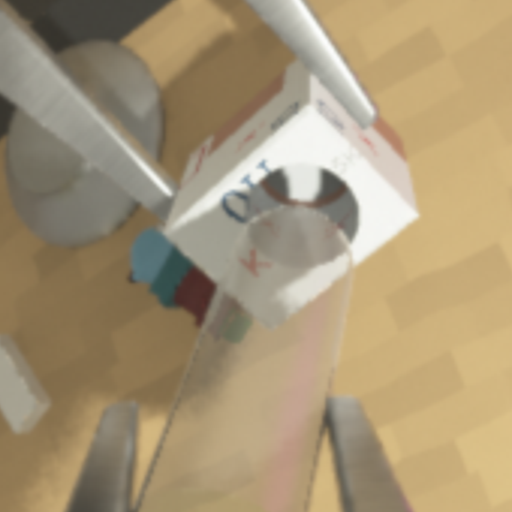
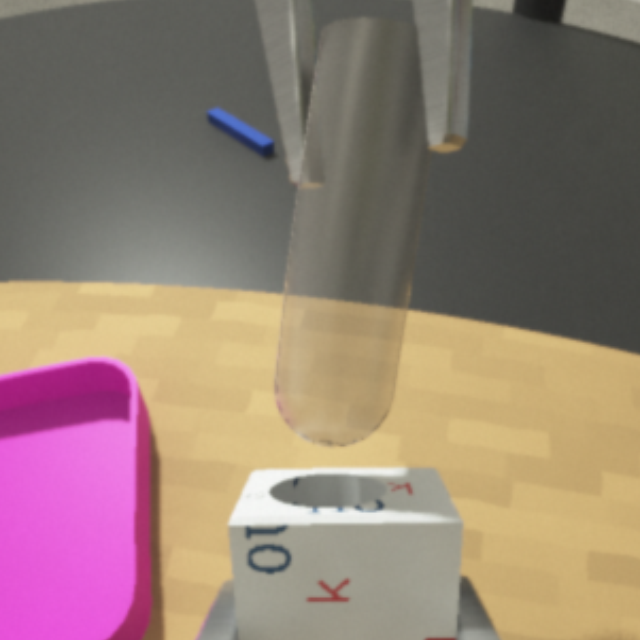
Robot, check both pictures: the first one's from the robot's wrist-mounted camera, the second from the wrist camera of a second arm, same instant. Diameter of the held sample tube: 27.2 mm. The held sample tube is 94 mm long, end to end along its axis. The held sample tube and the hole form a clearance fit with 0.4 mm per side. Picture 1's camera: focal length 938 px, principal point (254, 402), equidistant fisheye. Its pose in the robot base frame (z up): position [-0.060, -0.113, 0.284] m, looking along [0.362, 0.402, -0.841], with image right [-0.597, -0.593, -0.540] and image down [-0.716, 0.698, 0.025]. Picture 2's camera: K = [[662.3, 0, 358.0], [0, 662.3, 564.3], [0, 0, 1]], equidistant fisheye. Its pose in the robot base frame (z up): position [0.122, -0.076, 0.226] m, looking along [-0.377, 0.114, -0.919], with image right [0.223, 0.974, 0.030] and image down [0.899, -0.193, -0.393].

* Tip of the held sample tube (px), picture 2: (327, 443)
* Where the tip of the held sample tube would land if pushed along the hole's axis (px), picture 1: (301, 217)
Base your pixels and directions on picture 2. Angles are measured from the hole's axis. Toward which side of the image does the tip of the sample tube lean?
Left
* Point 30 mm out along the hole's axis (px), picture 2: (325, 361)
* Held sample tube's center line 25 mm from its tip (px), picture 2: (341, 336)
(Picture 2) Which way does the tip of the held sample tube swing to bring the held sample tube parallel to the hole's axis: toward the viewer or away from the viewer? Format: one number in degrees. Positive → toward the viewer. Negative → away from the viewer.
1
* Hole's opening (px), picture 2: (327, 489)
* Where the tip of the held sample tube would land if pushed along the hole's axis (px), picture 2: (328, 489)
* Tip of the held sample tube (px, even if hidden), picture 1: (300, 236)
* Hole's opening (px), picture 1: (302, 217)
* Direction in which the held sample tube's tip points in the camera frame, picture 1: [0.18, -0.64, 0.74]
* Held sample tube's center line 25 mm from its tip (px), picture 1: (283, 297)
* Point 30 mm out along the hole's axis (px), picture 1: (298, 275)
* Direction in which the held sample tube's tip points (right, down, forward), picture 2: [-0.14, 0.90, 0.42]
